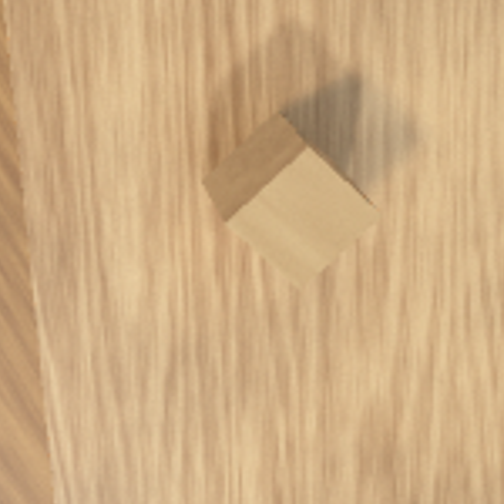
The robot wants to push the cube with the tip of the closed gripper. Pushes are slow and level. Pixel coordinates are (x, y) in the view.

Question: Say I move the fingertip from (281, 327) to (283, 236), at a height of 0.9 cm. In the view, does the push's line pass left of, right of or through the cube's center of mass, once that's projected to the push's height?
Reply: Through it

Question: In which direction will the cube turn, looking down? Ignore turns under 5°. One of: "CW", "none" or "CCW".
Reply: none
